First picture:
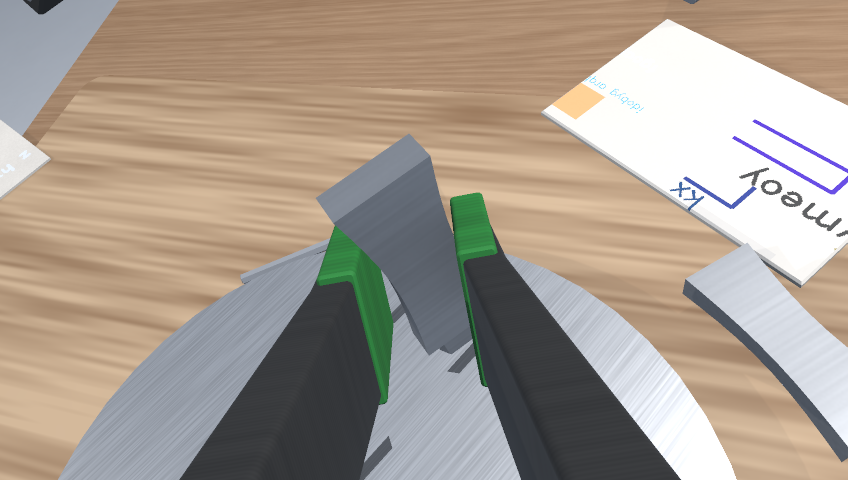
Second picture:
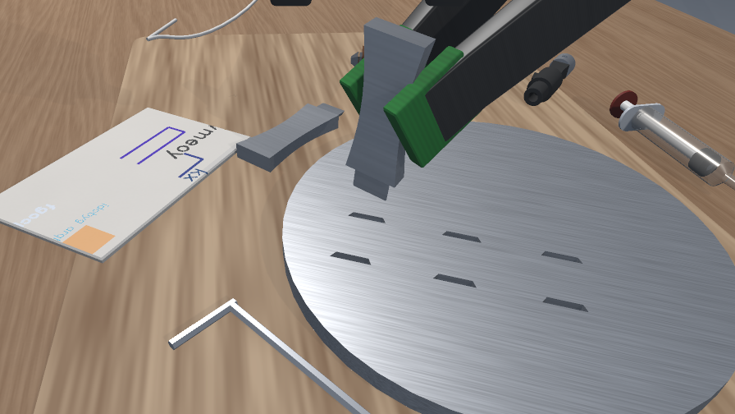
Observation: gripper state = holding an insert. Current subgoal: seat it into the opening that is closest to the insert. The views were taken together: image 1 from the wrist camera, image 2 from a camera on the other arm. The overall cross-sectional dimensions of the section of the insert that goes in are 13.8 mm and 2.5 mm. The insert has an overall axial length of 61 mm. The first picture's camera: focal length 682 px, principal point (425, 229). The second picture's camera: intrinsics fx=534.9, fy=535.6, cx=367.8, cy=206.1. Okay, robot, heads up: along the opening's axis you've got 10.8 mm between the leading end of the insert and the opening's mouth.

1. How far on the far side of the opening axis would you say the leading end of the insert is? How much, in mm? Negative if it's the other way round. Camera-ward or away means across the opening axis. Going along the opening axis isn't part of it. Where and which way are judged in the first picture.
-1.3
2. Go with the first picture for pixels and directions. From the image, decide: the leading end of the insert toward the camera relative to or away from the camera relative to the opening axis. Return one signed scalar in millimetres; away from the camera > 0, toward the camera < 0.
-1.3
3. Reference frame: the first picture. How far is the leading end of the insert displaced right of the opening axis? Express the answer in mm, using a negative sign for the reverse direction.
+0.6
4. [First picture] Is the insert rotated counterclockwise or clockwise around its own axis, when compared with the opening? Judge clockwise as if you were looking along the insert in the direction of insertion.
Clockwise
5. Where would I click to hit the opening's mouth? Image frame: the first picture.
(470, 353)
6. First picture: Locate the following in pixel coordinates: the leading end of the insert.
(467, 337)
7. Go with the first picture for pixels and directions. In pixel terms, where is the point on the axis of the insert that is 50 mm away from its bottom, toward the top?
(394, 214)
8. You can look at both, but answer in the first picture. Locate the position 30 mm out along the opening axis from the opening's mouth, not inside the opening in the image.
(449, 291)
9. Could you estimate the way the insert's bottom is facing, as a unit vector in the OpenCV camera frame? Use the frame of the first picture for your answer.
[0.31, 0.56, 0.77]
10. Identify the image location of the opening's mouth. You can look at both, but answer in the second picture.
(367, 217)
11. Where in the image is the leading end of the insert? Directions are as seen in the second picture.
(371, 191)
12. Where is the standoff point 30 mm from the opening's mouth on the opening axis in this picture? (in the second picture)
(373, 147)
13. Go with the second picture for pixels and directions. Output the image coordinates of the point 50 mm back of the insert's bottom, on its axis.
(393, 65)
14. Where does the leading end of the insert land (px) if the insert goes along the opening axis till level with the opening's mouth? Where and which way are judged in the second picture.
(368, 215)
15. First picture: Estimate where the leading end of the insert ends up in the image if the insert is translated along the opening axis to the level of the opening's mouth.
(473, 357)
